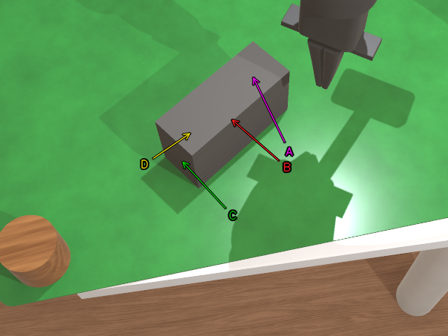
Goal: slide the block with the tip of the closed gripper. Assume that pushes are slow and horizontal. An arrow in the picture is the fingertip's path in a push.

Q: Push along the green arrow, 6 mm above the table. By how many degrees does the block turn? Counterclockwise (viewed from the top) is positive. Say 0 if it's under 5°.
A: -31
